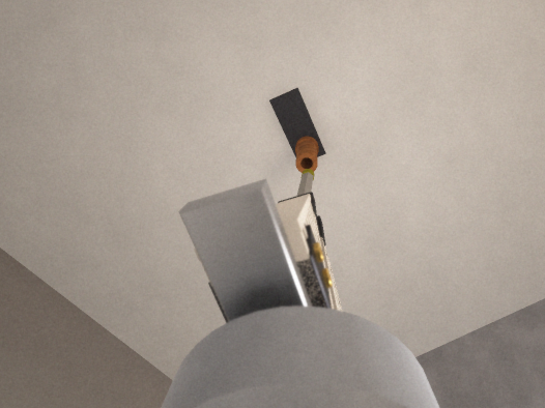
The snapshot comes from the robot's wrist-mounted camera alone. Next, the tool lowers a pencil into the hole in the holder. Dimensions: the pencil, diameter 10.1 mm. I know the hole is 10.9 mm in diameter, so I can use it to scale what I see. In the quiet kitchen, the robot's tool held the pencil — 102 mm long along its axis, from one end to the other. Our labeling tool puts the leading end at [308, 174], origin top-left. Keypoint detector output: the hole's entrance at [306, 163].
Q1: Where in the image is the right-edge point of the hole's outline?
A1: [312, 163]
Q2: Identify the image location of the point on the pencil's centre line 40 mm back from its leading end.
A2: [304, 191]
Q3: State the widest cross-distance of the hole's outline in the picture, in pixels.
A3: 12 px
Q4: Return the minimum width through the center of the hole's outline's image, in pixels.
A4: 11 px
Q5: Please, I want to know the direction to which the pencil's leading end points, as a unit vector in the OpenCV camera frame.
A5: [0.08, -0.29, 0.95]
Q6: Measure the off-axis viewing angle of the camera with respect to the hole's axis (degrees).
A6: 20°
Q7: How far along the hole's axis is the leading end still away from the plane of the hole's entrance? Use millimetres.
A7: Hard to tell at this size: probably 15 to 43 mm. A closer look would help.
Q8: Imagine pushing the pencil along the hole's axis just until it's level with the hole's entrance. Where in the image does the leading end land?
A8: [308, 163]
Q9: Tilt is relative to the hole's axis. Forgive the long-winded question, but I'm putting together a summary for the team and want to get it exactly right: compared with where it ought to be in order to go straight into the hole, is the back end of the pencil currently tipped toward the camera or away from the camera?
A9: Toward
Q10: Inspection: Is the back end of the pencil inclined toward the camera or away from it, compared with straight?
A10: The back end is inclined 5° toward the camera.
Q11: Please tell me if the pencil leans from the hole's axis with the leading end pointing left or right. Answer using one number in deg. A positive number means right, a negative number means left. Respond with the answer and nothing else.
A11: 3
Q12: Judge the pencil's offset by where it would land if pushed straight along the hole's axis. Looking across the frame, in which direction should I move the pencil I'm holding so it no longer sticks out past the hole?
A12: To the left.
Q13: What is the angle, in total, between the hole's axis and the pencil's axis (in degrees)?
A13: 6°
